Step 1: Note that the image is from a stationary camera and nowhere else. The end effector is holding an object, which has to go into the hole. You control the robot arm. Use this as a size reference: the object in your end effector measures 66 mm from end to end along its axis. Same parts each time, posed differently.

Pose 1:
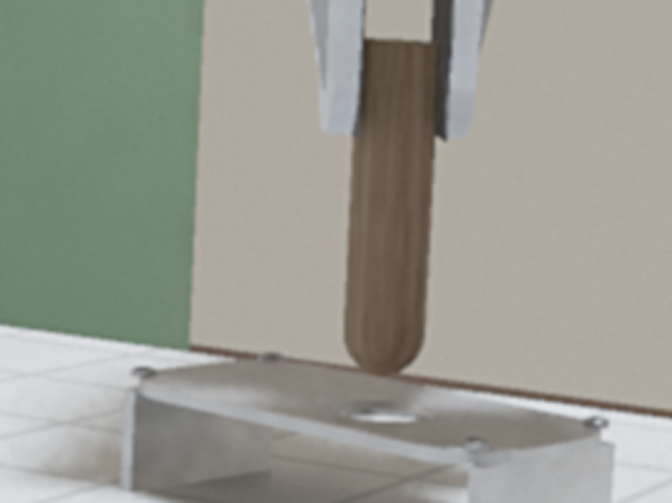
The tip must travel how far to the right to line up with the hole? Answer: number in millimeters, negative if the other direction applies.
0.4
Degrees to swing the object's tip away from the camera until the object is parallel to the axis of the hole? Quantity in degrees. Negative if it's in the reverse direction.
-2
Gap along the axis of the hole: 7.0 mm

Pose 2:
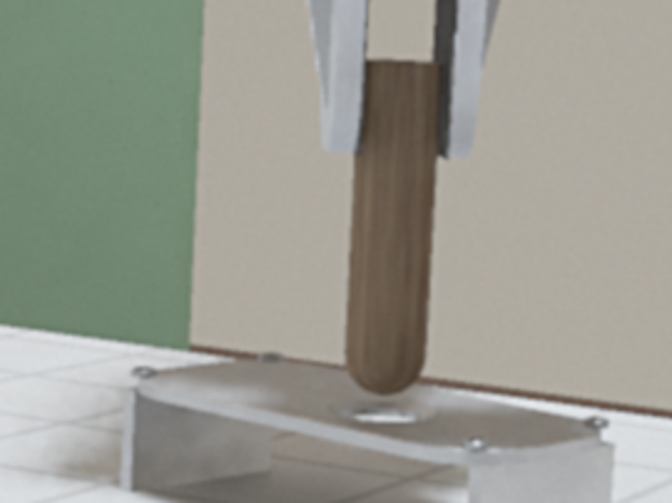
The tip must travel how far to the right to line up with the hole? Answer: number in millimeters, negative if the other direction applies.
0.0
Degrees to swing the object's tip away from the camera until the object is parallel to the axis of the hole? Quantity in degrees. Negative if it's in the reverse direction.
0
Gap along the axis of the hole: 3.2 mm

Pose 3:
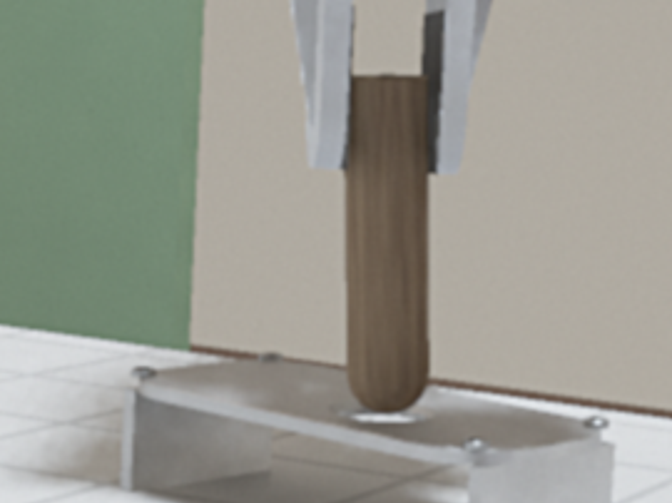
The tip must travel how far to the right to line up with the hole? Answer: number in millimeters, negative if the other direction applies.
-1.2
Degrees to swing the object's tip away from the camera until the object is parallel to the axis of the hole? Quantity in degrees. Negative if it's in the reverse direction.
-2
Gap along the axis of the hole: 0.3 mm

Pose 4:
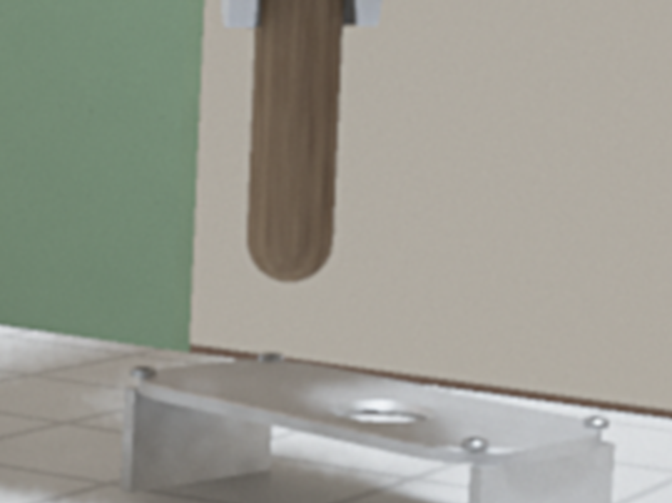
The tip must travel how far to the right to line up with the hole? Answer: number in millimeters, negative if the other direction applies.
19.2
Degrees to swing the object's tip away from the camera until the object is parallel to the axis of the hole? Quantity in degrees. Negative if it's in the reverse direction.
1
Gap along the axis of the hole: 27.0 mm

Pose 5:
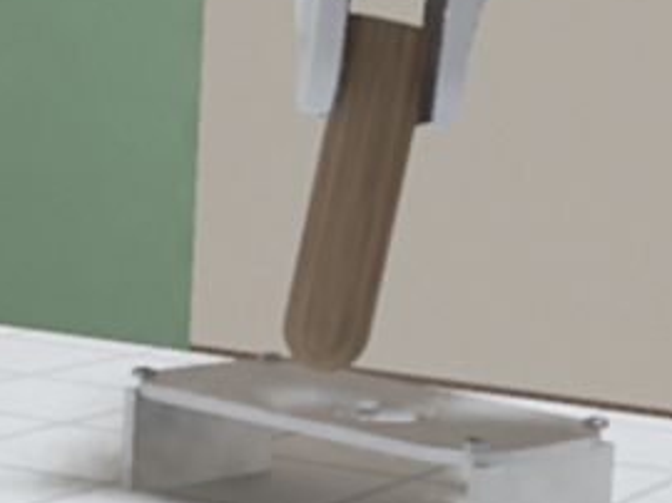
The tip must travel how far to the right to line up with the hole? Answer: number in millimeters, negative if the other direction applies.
12.6
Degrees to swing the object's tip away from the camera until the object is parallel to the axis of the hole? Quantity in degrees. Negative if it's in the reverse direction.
4
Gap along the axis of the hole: 11.7 mm

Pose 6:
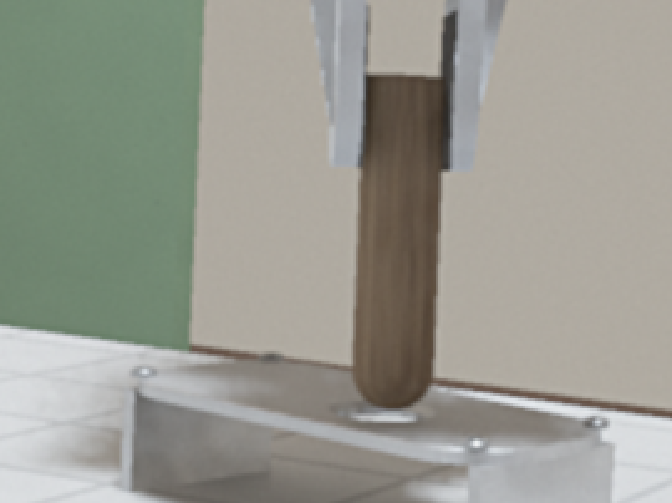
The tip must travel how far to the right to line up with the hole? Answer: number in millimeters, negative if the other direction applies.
-1.8
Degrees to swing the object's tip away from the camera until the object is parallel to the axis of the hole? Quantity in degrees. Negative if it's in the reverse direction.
5
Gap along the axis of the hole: 0.3 mm

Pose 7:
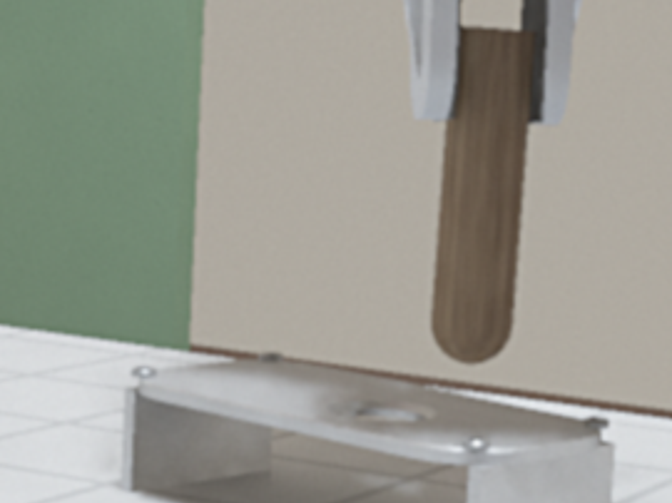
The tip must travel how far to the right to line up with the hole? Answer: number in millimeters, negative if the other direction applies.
-16.4
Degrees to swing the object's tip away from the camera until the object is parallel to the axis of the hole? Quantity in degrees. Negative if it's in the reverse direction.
2
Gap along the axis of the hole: 10.4 mm

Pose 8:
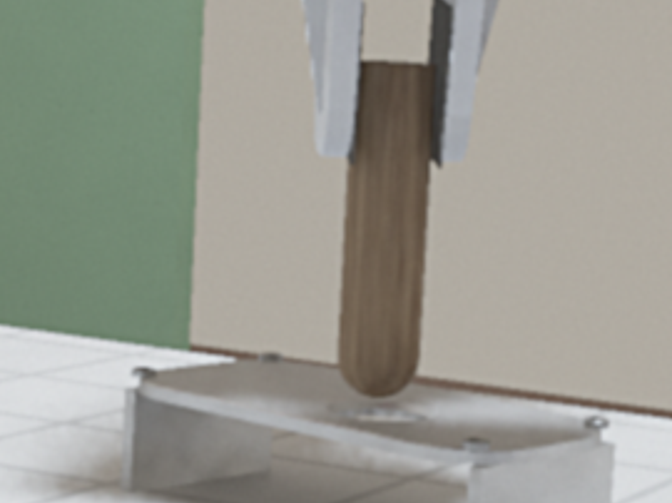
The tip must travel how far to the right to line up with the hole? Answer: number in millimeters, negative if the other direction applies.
1.3
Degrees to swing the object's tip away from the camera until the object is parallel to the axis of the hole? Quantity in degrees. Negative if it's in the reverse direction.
-1
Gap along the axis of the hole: 2.9 mm
